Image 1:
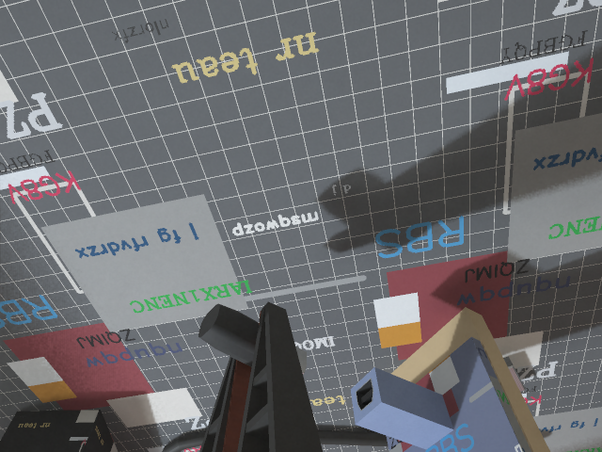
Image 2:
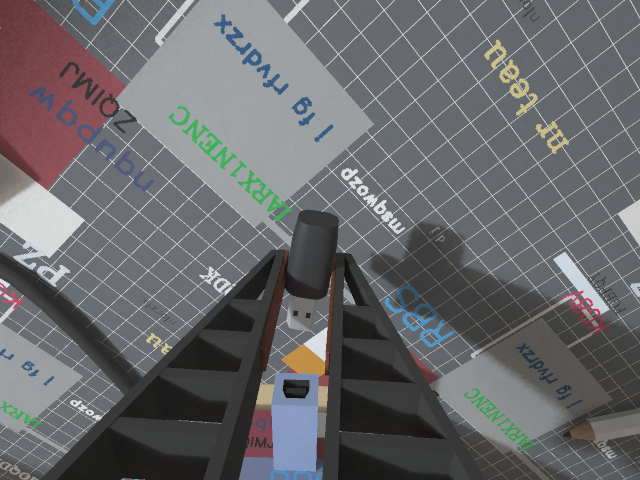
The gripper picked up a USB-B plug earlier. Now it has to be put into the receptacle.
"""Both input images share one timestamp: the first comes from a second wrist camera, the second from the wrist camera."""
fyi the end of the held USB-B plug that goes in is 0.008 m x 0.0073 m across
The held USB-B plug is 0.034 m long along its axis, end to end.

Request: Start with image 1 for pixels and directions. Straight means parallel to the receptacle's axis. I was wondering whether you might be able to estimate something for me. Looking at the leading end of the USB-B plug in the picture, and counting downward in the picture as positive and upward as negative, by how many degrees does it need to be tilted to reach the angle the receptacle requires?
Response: -5.7°

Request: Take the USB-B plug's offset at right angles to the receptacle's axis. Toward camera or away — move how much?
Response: 1.2 mm away from the camera.

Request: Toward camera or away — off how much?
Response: 1.2 mm toward the camera.

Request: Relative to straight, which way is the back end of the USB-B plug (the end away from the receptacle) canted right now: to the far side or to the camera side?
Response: Camera side

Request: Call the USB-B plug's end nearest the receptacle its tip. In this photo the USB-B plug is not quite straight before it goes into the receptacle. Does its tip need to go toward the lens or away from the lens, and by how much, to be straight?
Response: Toward the lens, 5.3°

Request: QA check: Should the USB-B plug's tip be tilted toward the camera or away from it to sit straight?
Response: The tip should be tilted 5.3° toward the camera.

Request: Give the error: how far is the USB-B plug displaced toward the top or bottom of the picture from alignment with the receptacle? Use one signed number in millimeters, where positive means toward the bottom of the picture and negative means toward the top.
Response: -0.6 mm
